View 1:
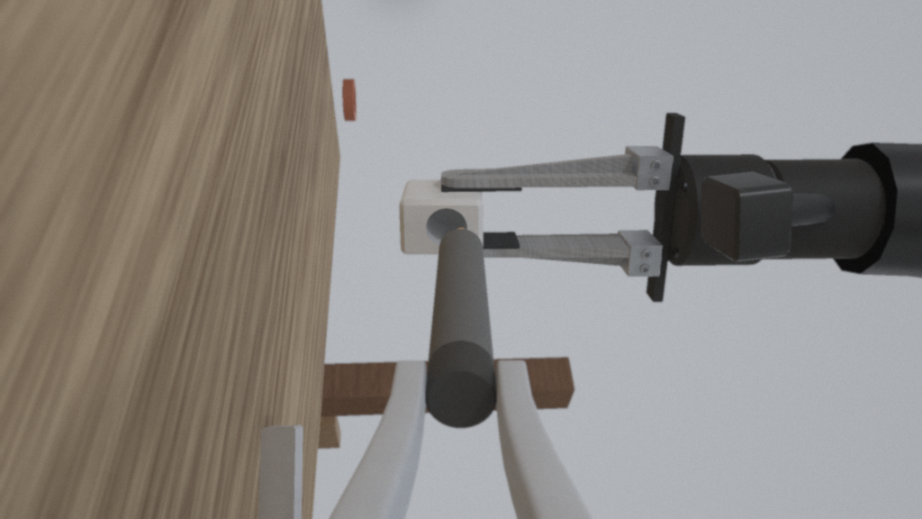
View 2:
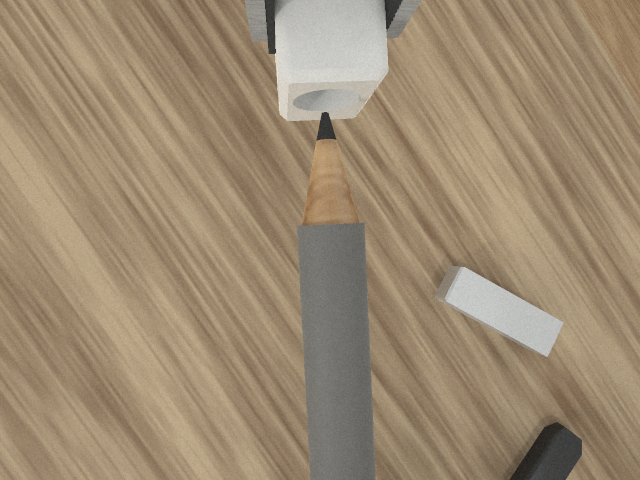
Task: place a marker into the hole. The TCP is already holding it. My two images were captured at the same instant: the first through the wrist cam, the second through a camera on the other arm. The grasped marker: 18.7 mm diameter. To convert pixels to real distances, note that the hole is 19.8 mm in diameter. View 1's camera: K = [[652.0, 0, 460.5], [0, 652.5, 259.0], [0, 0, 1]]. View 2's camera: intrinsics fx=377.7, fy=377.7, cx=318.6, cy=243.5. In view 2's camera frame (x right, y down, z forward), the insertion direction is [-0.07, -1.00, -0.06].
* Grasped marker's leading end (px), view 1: (460, 228)
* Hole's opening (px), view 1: (446, 228)
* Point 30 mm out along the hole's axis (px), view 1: (444, 250)
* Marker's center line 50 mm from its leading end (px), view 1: (460, 266)
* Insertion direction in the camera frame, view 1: [0.00, -0.36, 0.93]
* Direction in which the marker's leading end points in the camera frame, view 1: [0.00, -0.34, 0.94]
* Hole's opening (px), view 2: (326, 101)
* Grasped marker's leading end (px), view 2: (325, 113)
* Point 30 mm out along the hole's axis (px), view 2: (333, 204)
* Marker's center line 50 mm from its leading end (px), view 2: (333, 295)
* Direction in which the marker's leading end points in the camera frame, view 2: [-0.05, -1.00, -0.06]
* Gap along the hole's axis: 5.3 mm
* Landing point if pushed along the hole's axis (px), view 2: (323, 93)
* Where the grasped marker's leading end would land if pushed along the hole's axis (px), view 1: (461, 225)
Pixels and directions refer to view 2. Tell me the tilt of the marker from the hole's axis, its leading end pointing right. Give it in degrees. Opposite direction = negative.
1
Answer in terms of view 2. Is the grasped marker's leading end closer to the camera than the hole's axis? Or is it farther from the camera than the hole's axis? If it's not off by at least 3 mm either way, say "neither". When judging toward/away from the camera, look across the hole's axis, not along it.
Closer
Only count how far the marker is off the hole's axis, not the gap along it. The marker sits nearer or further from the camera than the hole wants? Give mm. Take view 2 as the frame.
Nearer, 7.0 mm.
